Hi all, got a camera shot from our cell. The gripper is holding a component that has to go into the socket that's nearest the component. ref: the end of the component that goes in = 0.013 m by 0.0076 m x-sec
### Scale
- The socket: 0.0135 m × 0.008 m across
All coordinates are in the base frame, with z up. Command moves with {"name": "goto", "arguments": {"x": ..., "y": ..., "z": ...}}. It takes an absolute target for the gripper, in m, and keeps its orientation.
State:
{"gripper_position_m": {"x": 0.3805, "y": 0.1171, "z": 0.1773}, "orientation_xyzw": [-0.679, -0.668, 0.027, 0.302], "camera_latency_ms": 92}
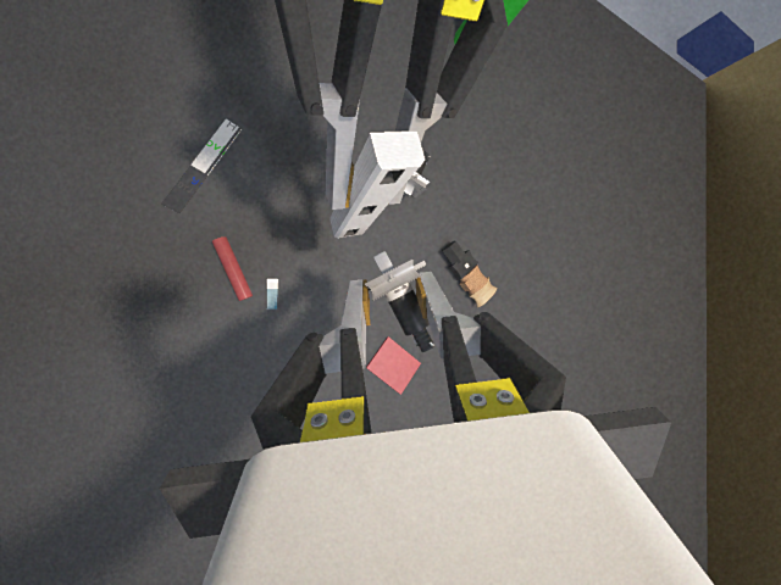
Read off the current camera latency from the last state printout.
92 ms

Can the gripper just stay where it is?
{"name": "goto", "arguments": {"x": 0.3805, "y": 0.1171, "z": 0.1773}}
